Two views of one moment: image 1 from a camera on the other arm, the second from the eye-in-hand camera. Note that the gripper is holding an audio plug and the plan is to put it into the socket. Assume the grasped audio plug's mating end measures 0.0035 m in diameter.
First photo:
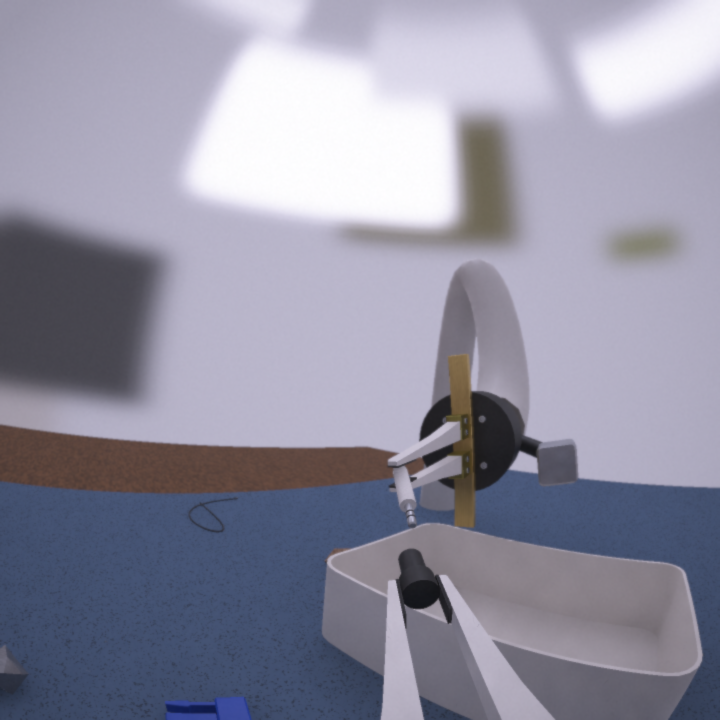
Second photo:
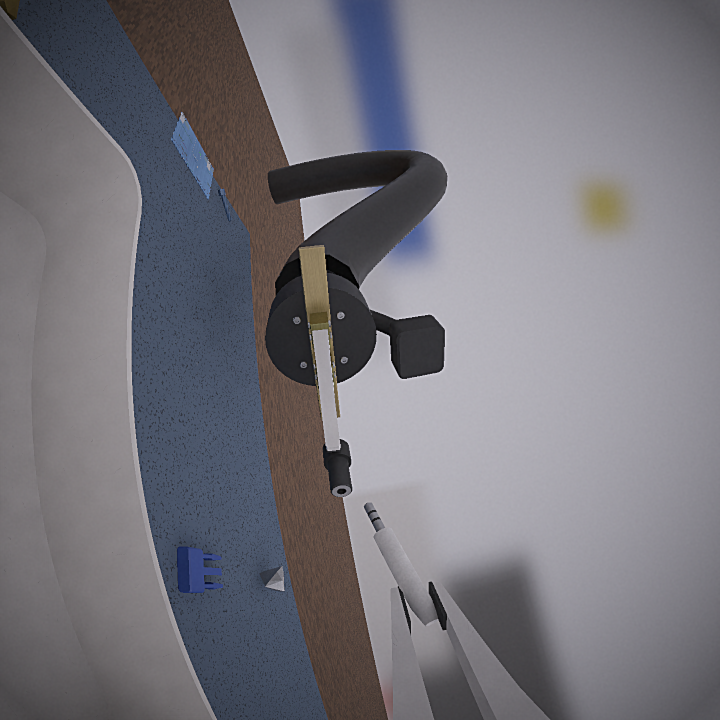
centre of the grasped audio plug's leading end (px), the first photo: [412, 525]
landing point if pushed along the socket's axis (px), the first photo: [417, 536]
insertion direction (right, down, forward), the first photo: [0.01, -0.04, -1.00]
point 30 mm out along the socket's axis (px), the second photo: [351, 558]

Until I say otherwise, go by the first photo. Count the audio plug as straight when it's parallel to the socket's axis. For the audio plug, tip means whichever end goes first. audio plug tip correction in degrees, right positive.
4
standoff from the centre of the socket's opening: 9.7 mm

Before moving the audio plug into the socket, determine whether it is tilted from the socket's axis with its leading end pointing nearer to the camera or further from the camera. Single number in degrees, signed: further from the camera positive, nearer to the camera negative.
12

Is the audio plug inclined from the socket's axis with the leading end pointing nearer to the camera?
no
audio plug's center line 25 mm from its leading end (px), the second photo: [396, 558]
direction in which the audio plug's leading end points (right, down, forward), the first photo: [0.01, 0.19, -0.98]
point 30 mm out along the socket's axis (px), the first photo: [400, 525]
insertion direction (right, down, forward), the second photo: [-0.14, -0.52, 0.84]
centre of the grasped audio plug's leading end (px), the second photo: [367, 504]
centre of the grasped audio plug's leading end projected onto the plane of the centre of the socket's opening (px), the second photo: [363, 484]
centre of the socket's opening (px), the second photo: [341, 491]
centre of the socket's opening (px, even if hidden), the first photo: [410, 558]

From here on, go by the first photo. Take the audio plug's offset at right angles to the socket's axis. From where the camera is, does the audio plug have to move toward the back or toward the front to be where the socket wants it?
back

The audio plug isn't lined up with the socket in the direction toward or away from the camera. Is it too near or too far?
Too near

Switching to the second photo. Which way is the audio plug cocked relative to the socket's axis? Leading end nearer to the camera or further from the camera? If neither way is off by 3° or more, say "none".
none
